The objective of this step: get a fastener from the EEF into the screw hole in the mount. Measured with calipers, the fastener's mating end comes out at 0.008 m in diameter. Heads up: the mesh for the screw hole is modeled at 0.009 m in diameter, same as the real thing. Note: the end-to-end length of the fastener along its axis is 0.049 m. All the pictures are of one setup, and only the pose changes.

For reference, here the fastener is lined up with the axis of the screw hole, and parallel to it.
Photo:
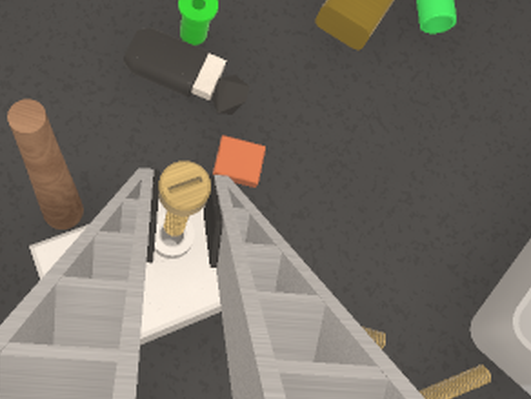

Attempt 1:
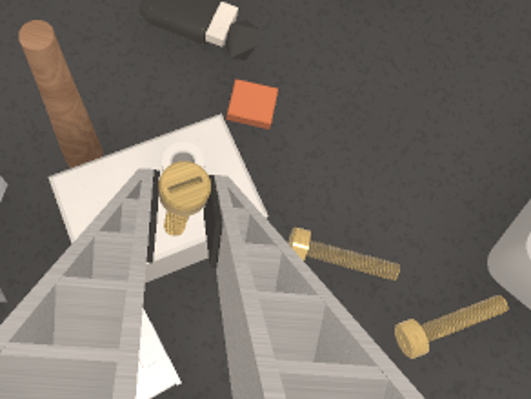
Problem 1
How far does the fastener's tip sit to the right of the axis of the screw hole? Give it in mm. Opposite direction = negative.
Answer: -3
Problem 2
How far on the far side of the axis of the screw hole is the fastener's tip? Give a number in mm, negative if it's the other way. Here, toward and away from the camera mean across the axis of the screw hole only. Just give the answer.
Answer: -29
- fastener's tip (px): (174, 226)

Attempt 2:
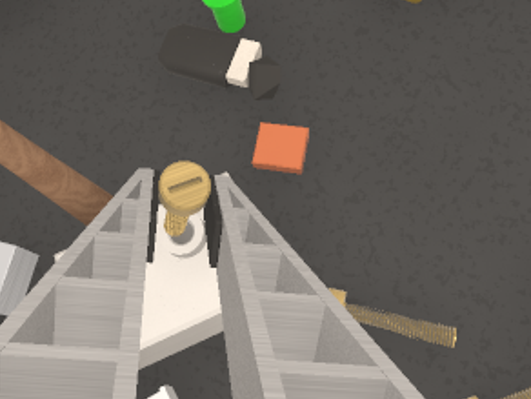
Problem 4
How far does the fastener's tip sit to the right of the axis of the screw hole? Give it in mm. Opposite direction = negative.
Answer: -2
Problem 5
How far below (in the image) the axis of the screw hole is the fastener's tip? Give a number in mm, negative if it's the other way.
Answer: -2
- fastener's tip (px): (174, 226)
